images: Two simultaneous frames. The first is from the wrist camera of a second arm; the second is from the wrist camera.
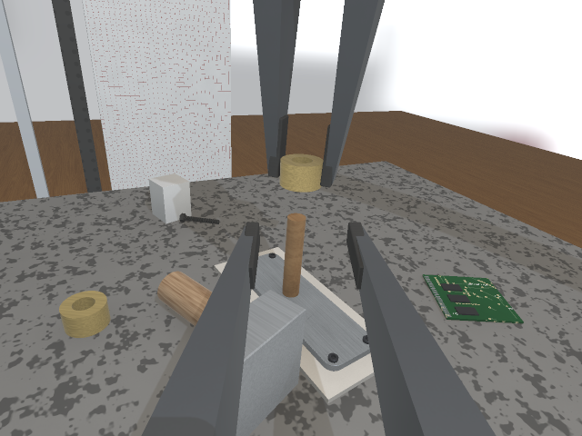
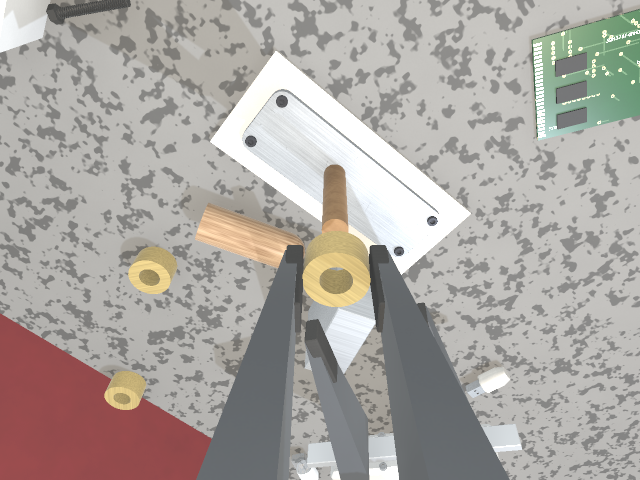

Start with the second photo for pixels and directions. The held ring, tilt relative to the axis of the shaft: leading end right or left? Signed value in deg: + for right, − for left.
1.3
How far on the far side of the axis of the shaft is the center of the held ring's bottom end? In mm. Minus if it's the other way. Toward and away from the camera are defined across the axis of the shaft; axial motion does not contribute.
-0.6
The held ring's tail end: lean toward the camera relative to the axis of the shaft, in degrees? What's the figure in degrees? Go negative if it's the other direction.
-0.1
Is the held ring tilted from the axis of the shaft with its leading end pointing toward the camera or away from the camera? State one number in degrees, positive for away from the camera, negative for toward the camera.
-0.1
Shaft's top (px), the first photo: (296, 217)
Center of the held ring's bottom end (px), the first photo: (300, 184)
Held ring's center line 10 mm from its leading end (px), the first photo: (301, 169)
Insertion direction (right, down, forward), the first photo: [-0.07, 0.90, 0.44]
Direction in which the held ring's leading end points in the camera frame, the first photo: [-0.04, 0.90, 0.44]
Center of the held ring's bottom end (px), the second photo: (336, 257)
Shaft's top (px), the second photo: (335, 230)
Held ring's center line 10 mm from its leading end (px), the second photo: (336, 272)
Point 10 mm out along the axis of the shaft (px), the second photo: (335, 242)
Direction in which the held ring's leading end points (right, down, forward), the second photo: [0.04, -0.54, 0.84]
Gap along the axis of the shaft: 22.3 mm
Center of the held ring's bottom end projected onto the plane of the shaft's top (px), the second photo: (336, 229)
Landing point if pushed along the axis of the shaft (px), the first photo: (297, 216)
